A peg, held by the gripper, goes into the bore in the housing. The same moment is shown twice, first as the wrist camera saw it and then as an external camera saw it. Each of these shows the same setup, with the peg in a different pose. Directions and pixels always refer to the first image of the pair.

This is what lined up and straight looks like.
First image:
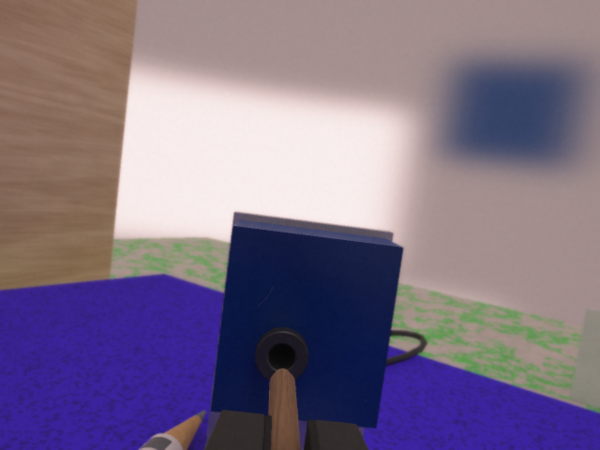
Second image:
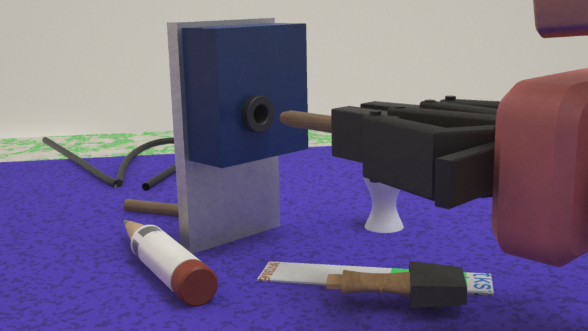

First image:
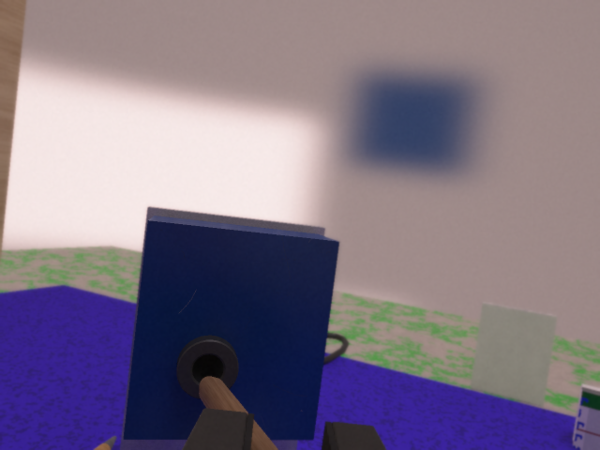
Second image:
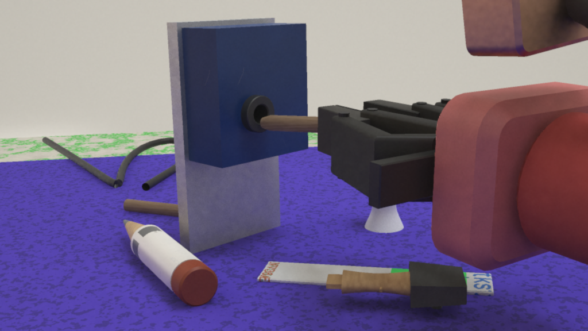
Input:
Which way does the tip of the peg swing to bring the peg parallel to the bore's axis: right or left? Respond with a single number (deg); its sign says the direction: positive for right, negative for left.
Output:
13
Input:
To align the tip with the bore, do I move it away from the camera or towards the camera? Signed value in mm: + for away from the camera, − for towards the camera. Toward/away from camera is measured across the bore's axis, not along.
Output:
-4.2
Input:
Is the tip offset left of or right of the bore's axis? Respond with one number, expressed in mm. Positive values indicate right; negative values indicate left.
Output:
-0.5
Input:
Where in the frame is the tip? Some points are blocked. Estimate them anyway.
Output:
[207, 384]
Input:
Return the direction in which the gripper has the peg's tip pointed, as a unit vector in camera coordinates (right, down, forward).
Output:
[-0.44, -0.05, 0.90]

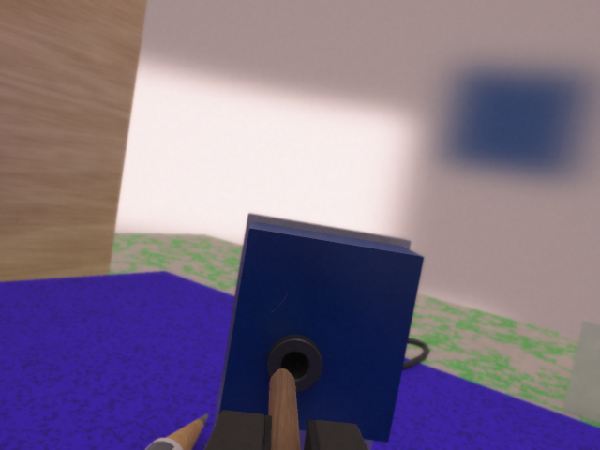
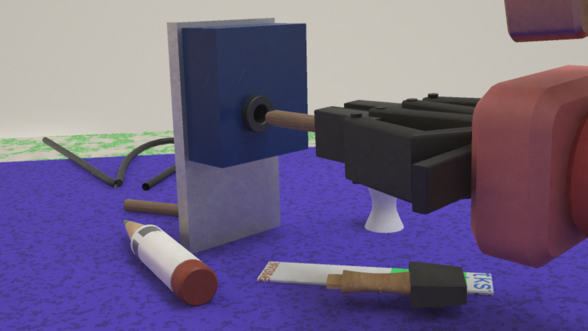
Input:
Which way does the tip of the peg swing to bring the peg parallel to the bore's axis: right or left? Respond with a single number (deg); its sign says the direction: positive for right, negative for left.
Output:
0
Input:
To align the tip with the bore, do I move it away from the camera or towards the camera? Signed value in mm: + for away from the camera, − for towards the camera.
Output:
1.1
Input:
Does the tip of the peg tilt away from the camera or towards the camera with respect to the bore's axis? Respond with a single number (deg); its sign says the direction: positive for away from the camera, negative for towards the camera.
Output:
0
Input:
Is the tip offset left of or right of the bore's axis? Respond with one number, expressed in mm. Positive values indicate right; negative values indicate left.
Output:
-4.2
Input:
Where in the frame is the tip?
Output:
[282, 376]
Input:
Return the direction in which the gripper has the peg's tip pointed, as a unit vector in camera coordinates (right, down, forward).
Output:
[-0.05, -0.09, 1.00]
